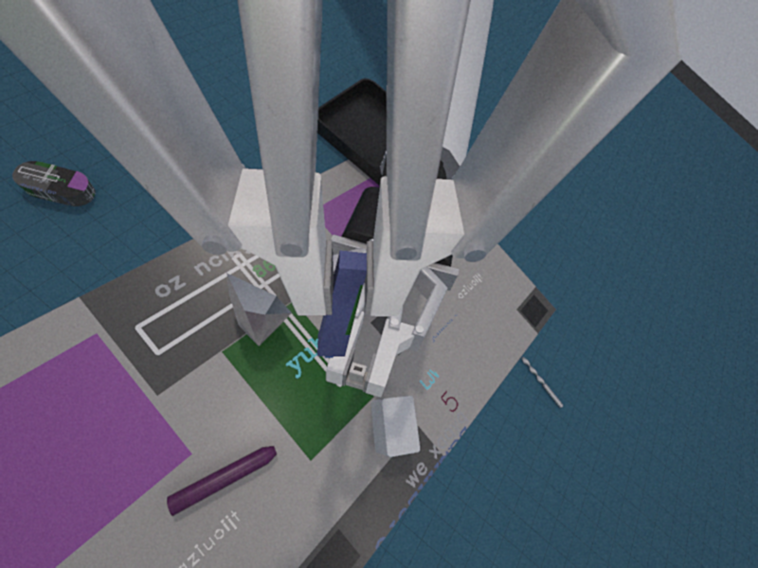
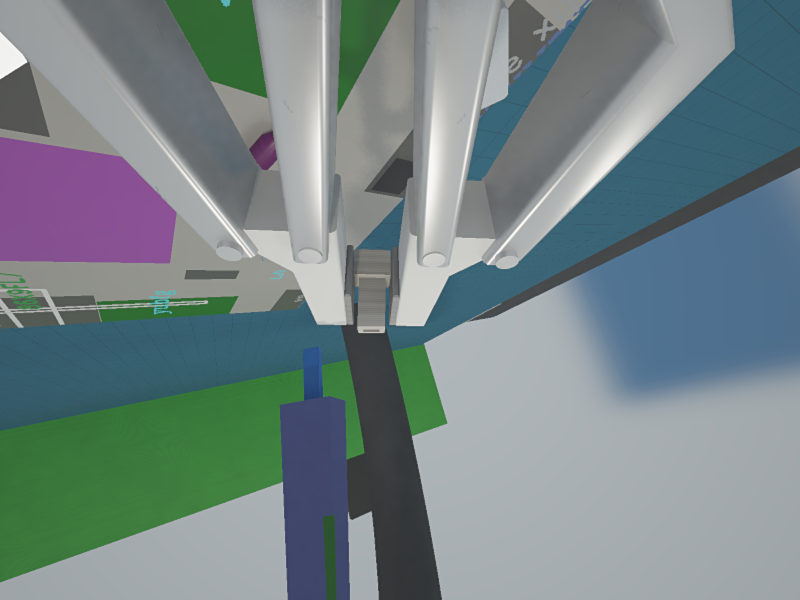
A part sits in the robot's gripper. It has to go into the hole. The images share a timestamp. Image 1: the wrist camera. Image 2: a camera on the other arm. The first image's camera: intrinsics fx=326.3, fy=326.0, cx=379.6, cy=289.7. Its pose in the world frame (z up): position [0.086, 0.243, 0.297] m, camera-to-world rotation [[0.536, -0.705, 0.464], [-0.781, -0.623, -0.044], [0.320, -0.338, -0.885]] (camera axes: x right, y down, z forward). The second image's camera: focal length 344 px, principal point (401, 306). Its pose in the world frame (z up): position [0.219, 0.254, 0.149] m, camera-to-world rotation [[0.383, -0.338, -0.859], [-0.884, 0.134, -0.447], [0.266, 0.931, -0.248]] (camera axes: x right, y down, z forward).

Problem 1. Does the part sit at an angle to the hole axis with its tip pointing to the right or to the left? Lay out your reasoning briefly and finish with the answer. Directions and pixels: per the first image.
Tip at (328, 356)
50 mm back along its center line: (339, 313)
If it were straight, that would be at (323, 313)
The difference has a component of 16.3 px to the right
At about 2.66 px/mm, that's 16.3 / 2.66 = 6.1 mm
Its rear end leans asin(6.1 / 50) = 7° that way, so its tip points to the left
Final answer: left

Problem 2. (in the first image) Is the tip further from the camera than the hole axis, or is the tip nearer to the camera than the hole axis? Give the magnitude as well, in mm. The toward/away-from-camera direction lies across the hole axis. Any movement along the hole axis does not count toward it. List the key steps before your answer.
The first image: tip at (328, 356), hole at (358, 368)
The second image: tip at (312, 348), hole at (371, 330)
Let g be the gap along the axis, d the offset away from the first image's camera, and s the offset to the right in the first image
s ≈ -15.0 mm
In the first image it looks 4.5 mm out along the axis: 0.28 g + 0.95 d + 0.15 s = 4.5
In the second image it looks 5.1 mm out along the axis: 0.96 g - 0.28 d - 0.09 s = 5.1
Solving: g = 5.5 mm, d = 5.5 mm
Final answer: 5.5 mm further

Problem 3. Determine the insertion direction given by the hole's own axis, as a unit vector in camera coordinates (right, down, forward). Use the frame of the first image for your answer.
[-0.09, 0.50, 0.86]

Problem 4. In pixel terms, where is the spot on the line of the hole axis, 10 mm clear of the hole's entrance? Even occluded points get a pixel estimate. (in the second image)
(370, 365)

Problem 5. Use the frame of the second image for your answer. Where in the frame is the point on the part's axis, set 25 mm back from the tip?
(315, 447)

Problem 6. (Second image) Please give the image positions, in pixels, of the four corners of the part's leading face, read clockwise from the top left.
(302, 349), (317, 346), (321, 348), (306, 351)

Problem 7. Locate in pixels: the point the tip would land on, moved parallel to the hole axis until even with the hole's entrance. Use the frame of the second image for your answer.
(313, 329)

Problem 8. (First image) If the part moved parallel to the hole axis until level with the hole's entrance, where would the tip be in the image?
(329, 359)
